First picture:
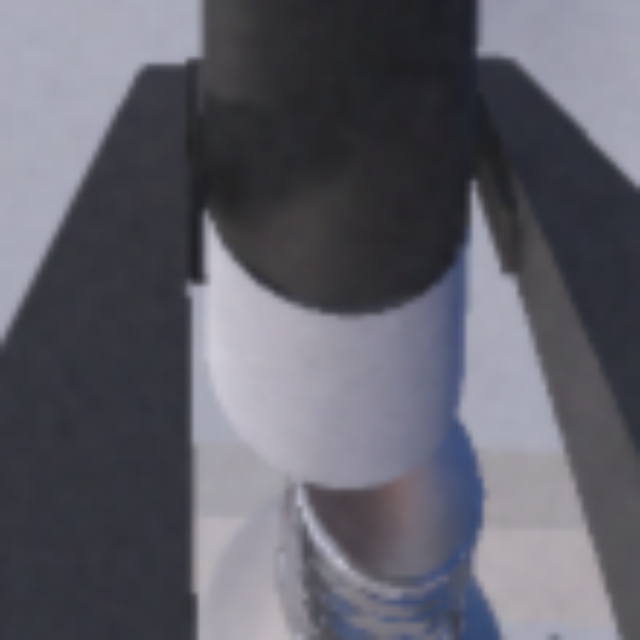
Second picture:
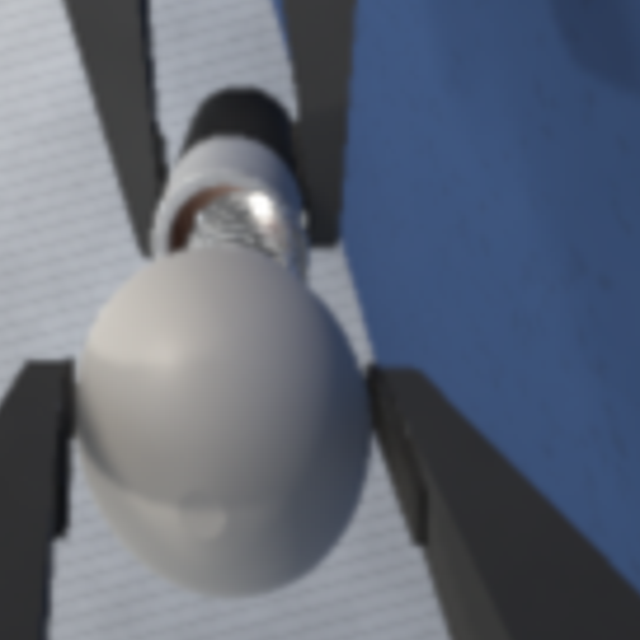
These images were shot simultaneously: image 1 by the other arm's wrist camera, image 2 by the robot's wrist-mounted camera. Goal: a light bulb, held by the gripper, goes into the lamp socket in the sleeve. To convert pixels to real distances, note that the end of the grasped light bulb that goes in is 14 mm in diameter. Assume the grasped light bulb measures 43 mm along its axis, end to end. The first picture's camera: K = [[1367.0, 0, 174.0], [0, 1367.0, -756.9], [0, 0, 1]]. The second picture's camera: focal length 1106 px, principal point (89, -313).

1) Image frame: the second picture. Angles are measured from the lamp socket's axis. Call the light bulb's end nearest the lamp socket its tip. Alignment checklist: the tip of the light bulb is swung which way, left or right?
right

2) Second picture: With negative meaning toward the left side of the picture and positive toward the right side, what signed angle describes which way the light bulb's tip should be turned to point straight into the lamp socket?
-2°

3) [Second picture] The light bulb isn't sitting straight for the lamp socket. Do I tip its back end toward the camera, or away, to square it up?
Toward

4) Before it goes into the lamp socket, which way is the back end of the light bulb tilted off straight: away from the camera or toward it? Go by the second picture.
The back end is tilted 7° away from the camera.

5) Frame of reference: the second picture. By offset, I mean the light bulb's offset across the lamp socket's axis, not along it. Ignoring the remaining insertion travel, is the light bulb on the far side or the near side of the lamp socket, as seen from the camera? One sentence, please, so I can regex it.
It is on the near side.

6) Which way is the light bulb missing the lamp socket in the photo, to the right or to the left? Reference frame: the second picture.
It's missing it to the right.

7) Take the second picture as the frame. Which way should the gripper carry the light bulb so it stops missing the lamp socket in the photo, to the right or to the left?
It should carry it to the left.
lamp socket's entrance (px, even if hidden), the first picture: (334, 348)
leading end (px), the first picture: (387, 465)
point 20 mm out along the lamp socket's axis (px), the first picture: (331, 550)
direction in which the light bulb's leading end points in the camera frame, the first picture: [0.05, -0.94, -0.35]
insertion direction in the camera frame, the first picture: [-0.02, -0.97, -0.25]
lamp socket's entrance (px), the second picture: (226, 247)
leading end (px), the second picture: (250, 247)
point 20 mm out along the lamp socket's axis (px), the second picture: (215, 317)
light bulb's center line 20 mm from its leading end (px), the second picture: (232, 345)
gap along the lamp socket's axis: 7.7 mm
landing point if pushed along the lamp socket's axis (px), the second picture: (253, 224)
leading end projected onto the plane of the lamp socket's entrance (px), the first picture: (389, 383)
